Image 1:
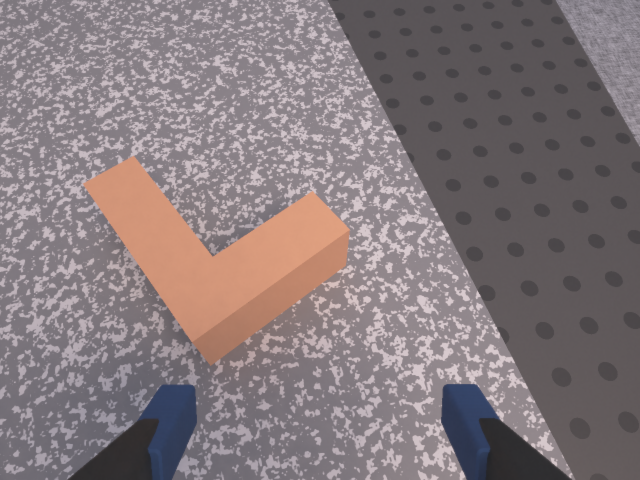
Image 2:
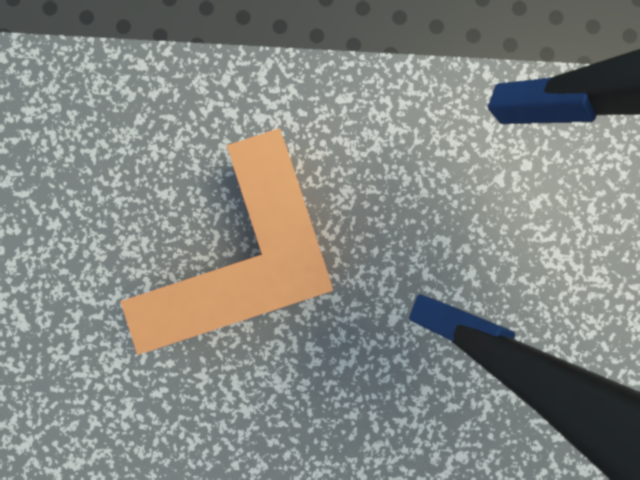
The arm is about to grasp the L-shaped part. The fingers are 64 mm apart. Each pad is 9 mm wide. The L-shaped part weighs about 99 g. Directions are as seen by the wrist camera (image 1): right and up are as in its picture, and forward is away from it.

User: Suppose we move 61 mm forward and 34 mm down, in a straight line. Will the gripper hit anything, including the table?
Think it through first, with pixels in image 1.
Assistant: Path of the gripper's tip: [319, 404] to [319, 436]
Height above the table: 68 mm to -2 mm
After 65 mm, a finger hits the table at [215, 448].
Answer: Yes.

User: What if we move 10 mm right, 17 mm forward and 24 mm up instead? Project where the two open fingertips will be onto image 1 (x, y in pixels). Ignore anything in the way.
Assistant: [244, 305] and [459, 304]

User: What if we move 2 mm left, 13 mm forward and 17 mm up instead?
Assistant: [200, 330] and [421, 329]

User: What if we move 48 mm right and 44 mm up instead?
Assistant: [381, 236] and [626, 235]

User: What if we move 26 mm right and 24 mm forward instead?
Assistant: [300, 378] and [506, 377]

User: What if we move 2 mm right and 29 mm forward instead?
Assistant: [225, 373] and [423, 372]

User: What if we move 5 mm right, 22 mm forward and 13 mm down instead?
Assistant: [233, 423] and [440, 422]
